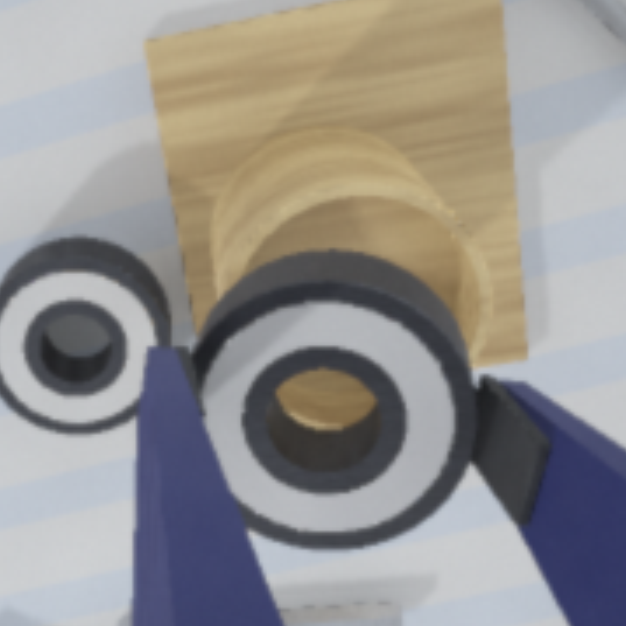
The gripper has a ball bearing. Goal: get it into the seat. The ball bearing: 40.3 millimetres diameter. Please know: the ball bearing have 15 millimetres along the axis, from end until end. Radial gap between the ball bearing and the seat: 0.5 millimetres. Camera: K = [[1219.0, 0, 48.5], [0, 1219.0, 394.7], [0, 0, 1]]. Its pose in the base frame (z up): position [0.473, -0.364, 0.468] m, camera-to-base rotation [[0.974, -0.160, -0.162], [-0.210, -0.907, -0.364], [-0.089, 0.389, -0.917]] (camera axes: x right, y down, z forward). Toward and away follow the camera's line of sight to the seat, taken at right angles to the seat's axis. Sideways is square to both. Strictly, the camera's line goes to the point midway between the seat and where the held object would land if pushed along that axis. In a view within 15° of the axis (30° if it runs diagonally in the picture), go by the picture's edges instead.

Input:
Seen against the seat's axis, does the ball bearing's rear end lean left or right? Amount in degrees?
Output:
left, 8 degrees
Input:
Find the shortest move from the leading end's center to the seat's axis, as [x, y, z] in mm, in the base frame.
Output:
[8.0, -1.6, 0.0]
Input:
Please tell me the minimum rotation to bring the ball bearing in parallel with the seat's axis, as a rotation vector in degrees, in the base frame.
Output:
[2, 9, 0]
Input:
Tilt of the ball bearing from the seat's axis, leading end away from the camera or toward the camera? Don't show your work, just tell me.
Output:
away
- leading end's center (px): [327, 381]
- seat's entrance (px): [354, 315]
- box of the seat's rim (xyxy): [232, 195, 480, 425]
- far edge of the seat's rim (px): [392, 418]
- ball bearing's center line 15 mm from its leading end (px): [323, 421]
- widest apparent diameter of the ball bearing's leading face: 279 px
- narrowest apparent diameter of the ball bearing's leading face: 253 px
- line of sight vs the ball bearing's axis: 21 degrees
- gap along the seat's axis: 30 mm
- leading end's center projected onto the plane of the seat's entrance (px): [305, 314]
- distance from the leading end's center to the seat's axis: 8 mm
